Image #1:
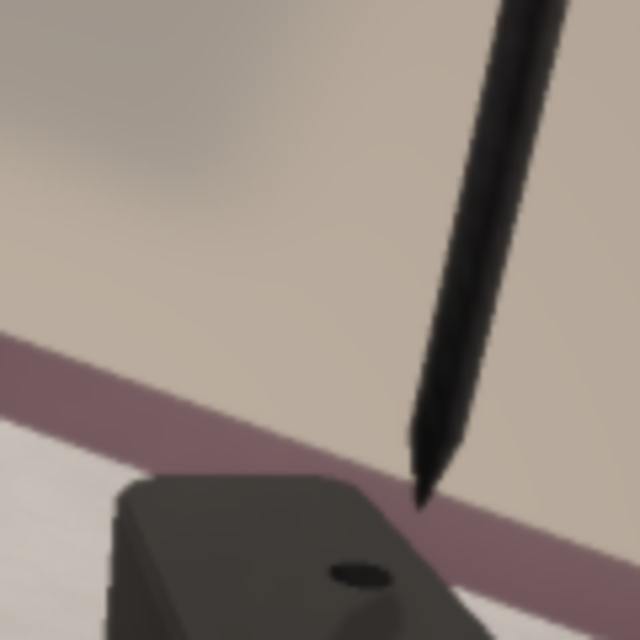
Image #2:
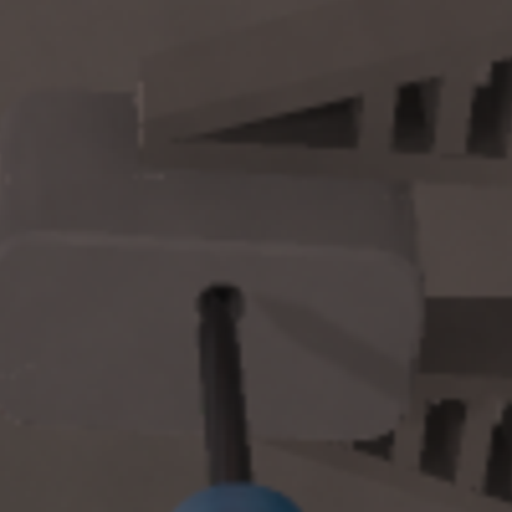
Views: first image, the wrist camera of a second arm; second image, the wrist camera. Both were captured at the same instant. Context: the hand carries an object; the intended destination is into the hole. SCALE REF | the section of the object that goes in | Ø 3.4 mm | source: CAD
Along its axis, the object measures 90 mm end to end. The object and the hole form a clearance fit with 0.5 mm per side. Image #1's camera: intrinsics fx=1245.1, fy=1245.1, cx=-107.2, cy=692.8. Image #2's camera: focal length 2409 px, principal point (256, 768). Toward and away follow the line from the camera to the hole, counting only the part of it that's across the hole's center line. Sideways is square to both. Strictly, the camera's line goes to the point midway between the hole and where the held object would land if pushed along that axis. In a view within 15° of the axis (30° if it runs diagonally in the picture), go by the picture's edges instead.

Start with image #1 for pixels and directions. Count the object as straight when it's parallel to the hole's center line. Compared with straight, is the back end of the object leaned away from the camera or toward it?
Toward the camera

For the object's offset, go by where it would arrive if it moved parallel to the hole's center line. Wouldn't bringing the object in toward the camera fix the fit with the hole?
Yes

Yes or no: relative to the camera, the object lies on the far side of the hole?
Yes

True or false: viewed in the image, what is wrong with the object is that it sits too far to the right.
True
